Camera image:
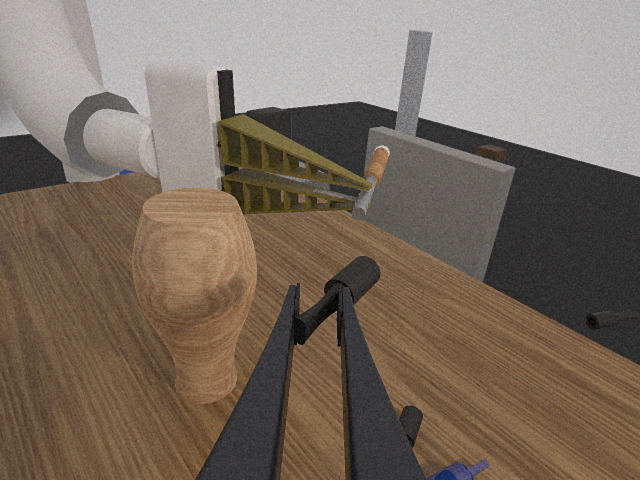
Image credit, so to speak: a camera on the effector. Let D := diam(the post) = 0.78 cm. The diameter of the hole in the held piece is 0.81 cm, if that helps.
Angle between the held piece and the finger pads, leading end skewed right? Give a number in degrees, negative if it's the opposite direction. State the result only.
32
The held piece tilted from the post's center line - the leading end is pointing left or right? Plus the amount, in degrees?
right, 19 deg
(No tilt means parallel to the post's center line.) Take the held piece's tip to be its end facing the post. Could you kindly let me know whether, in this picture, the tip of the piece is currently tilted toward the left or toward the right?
The tip is tilted toward the right.
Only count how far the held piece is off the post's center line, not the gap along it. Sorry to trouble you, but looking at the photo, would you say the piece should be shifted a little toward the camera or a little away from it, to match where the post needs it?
away
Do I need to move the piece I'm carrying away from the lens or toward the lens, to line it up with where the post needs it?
I need to move it away from the lens.
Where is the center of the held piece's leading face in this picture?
[366, 270]
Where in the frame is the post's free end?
[358, 213]
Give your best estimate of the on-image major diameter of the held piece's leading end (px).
32 px
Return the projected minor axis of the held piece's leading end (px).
24 px
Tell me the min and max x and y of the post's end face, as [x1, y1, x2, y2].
[351, 207, 365, 220]
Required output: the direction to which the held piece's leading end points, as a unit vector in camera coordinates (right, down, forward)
[0.55, -0.37, 0.75]
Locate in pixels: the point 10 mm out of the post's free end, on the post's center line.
[355, 221]
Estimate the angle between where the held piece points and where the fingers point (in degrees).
32 deg
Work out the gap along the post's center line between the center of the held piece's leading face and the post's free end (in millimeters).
60 mm
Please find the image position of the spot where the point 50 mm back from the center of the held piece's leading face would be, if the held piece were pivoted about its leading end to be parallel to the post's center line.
[346, 344]
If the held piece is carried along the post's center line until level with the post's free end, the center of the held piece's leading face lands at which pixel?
[381, 215]
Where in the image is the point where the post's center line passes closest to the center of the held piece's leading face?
[337, 267]
